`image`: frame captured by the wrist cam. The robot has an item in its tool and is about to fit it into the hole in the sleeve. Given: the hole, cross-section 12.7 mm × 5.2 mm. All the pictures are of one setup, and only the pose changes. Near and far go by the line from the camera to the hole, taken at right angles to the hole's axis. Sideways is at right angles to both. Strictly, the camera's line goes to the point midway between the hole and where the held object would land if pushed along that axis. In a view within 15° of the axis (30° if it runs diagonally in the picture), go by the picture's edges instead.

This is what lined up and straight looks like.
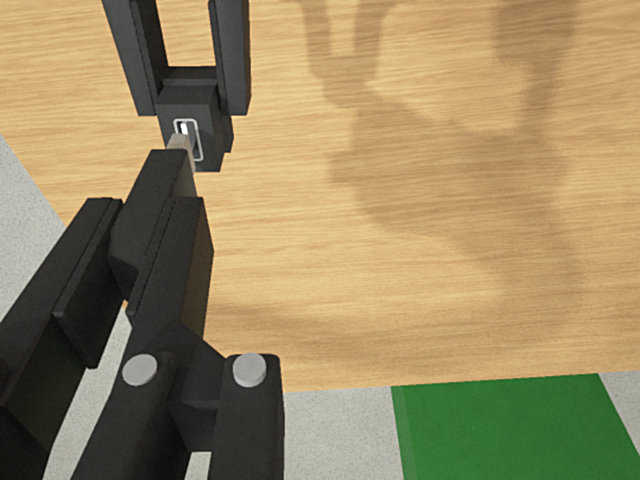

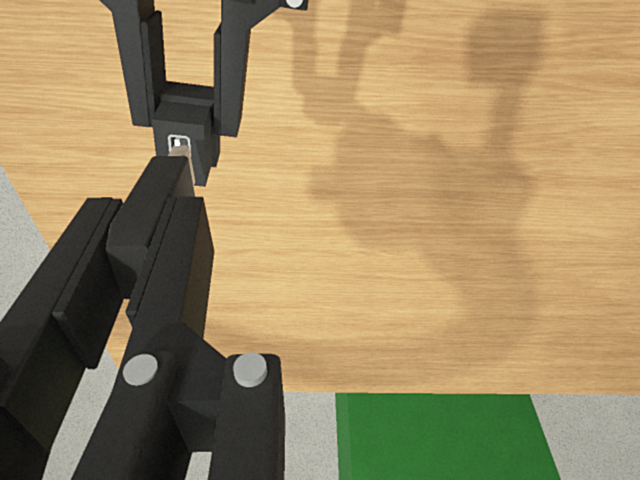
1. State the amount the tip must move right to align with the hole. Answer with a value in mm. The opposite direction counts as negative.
-2.1
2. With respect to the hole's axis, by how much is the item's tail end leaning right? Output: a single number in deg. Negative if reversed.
-2
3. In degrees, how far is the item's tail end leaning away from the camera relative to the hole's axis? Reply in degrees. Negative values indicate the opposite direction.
-6
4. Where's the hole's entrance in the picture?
(180, 155)

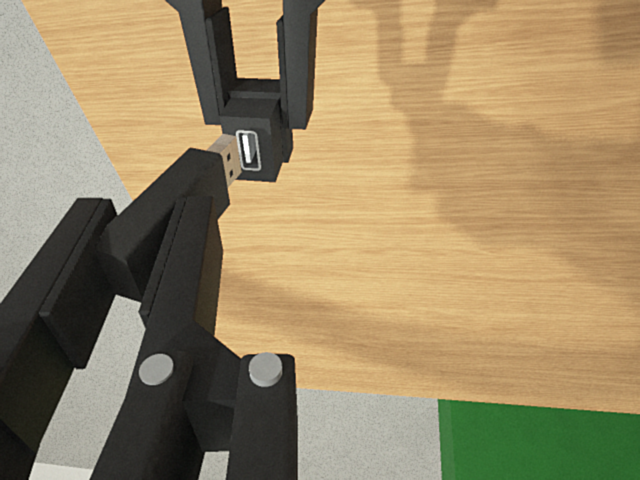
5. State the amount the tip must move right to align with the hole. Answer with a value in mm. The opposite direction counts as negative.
4.0
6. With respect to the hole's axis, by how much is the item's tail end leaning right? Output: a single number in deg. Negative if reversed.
-10
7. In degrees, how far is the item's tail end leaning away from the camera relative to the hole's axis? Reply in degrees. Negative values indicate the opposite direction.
6
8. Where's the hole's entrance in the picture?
(248, 151)

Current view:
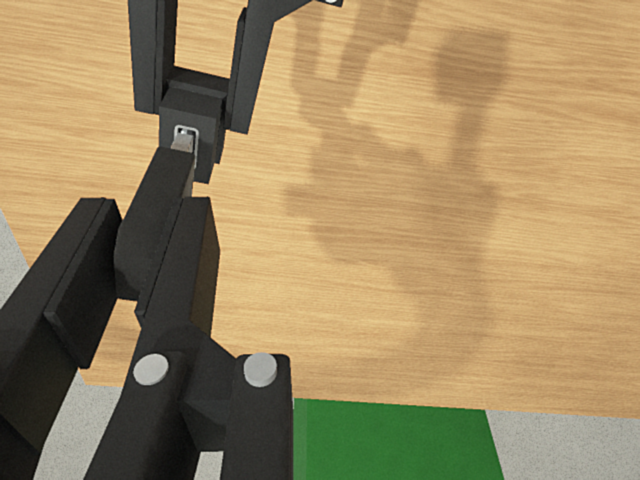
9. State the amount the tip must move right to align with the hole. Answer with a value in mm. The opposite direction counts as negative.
0.0
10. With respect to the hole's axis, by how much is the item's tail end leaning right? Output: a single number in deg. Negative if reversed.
0
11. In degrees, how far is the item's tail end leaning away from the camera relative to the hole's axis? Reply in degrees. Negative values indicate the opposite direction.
0
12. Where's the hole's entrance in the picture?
(185, 148)

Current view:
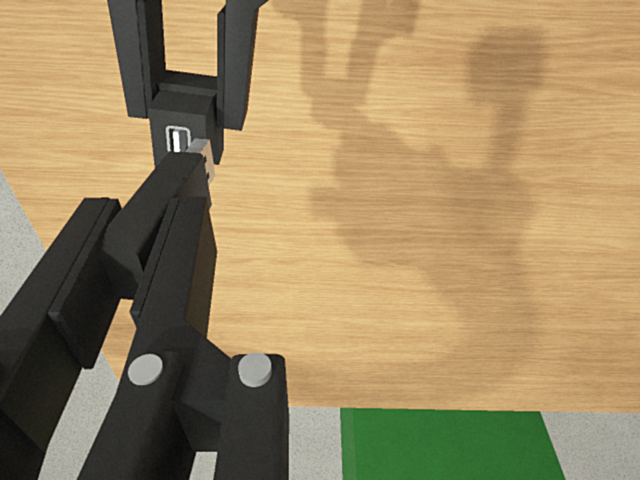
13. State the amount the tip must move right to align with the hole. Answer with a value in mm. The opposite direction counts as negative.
-7.5
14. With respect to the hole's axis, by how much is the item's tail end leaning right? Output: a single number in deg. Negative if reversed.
-7
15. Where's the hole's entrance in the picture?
(179, 149)
